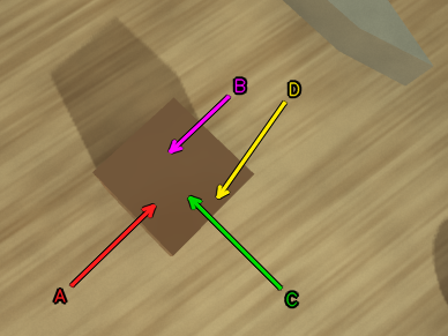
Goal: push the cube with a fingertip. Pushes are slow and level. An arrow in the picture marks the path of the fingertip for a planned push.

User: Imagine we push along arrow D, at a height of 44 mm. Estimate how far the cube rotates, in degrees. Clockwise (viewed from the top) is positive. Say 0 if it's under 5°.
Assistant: 29
